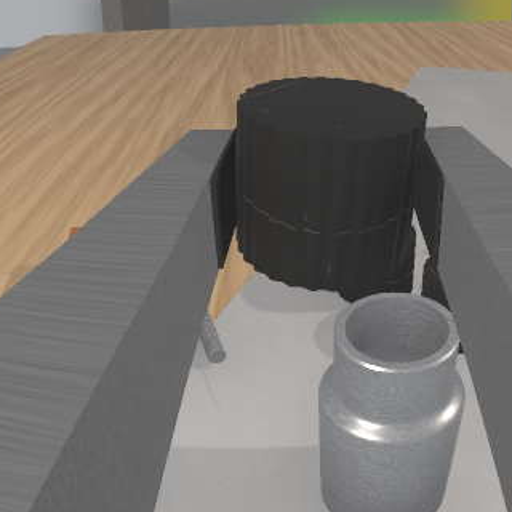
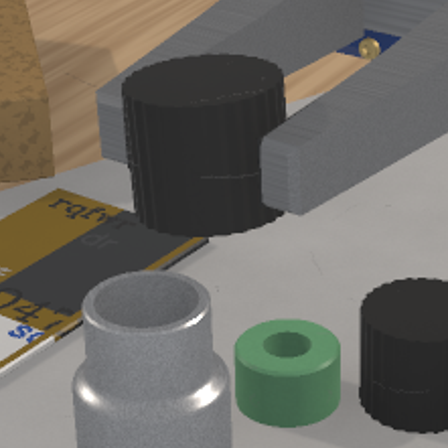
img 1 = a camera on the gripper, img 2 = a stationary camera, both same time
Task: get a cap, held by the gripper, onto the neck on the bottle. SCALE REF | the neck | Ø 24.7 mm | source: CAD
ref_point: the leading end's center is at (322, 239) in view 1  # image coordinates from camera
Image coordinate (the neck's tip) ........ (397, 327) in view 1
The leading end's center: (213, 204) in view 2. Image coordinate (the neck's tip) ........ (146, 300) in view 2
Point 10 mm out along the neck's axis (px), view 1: (400, 286)
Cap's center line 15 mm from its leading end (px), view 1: (328, 158)
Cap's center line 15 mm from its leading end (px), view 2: (206, 127)
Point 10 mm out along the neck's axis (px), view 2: (143, 254)
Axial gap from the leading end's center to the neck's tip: 23 mm
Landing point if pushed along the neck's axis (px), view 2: (217, 313)
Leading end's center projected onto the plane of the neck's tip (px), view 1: (323, 341)
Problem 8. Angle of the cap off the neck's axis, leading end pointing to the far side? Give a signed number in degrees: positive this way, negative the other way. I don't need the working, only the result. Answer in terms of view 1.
1
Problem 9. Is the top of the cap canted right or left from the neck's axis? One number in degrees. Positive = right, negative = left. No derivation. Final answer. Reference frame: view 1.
5
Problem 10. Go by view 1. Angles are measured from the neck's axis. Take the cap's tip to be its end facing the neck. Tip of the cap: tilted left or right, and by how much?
Left by 5°
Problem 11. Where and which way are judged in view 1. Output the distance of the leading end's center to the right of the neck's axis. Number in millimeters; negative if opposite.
-14
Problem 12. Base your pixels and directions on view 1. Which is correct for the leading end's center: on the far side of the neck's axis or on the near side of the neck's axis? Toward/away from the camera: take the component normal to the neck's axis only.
Near side
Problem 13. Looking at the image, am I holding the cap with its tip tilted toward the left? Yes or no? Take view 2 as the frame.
No
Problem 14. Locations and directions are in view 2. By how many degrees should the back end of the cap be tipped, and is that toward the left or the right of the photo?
3°, toward the right.
